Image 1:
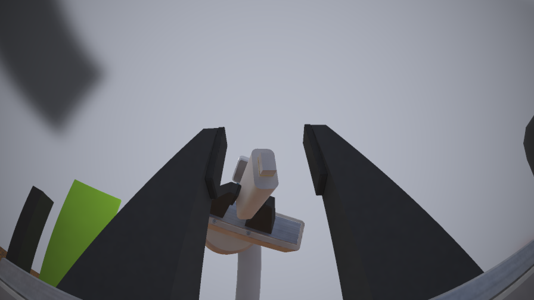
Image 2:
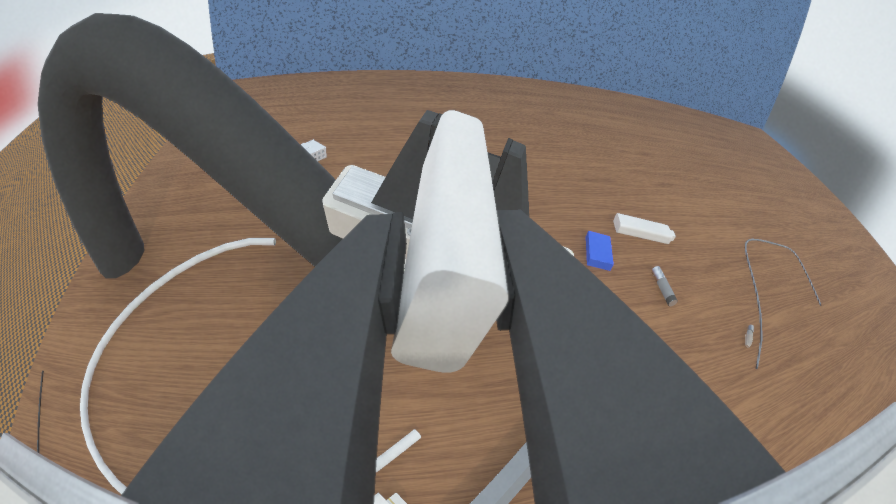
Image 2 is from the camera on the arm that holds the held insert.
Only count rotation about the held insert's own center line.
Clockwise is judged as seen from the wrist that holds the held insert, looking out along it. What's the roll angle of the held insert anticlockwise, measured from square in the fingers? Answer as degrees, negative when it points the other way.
-20.7

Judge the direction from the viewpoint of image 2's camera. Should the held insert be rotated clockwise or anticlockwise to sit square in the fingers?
Anticlockwise

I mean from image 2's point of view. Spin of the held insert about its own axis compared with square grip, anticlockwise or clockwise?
Clockwise
